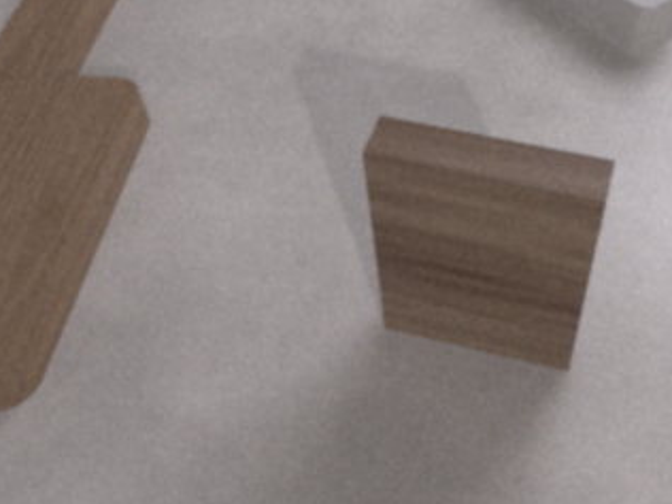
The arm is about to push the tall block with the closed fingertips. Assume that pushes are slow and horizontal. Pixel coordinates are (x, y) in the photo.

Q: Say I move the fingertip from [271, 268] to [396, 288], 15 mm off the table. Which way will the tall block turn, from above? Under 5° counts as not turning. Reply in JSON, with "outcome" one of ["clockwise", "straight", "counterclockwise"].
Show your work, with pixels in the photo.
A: In the photo, it goes mostly right.
The center of mass is at [483, 256]. Projected to the push's height, it's at [481, 301].
The push's line passes through the center of mass.
Pushing right, through the center of mass, slides it with almost no turn.
Answer: {"outcome": "straight"}
